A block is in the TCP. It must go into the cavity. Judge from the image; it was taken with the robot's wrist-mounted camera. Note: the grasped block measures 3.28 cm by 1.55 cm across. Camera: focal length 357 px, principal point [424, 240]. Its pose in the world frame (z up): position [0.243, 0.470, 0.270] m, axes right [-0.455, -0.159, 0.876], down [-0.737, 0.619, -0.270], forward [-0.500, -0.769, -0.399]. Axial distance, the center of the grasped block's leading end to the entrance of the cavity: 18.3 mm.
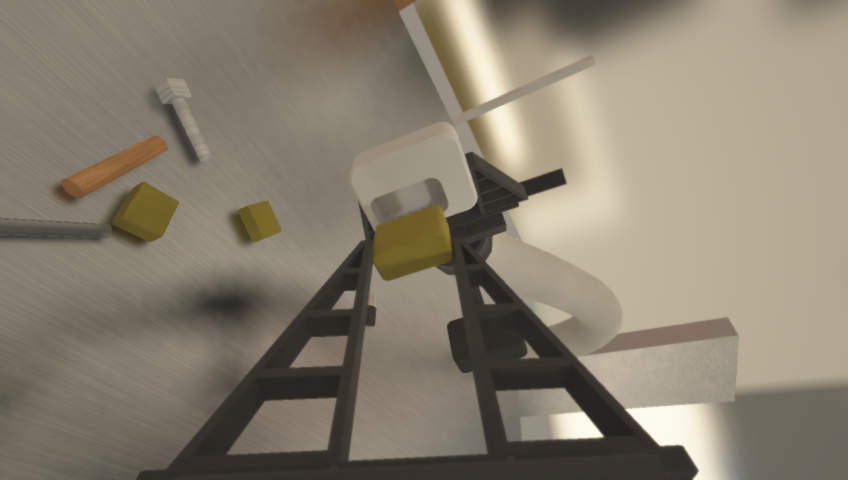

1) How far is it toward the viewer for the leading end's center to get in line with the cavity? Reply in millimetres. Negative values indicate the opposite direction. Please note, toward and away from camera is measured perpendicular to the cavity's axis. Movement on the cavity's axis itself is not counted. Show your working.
Leading end at [412, 227], cavity at [409, 205]
Gap along the axis ≈ 18.3 mm
Pushed straight in, it lands at [411, 209]
Its miss has a component of 3.9 px away from the viewer
Scale that way ≈ 1.73 px/mm
Offset = 3.9 / 1.73 = 2.3 mm
Answer: +2.3
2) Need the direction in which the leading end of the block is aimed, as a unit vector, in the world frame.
[0.00, -0.98, -0.22]
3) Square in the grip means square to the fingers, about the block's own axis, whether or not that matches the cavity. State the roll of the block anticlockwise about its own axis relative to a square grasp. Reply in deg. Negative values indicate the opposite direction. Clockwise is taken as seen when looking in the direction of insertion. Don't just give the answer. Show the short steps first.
Across its leading end, its midline runs from [382, 237] to [443, 216]
Square in the fingers, that would run from [379, 228] to [445, 226]
So it's rolled about 20° anticlockwise
Answer: +20
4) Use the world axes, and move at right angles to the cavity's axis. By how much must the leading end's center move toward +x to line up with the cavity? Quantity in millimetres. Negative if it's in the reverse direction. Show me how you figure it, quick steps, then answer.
Move to the right ≈ -1.0 mm, along [-0.45, -0.20, 0.87]
Move away from the viewer ≈ -2.2 mm, along [-0.89, 0.10, -0.44]
x: -1.0 × -0.45 + -2.2 × -0.89 = 2.4 mm
Answer: +2.4
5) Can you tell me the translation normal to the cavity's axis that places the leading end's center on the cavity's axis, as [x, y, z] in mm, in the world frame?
[2.4, 0.0, 0.1]
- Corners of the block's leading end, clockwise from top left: [376, 226], [438, 204], [447, 228], [388, 248]
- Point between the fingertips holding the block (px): [412, 247]
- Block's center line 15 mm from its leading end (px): [412, 245]
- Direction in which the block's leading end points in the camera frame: [-0.03, -0.55, 0.84]
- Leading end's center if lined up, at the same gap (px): [410, 223]
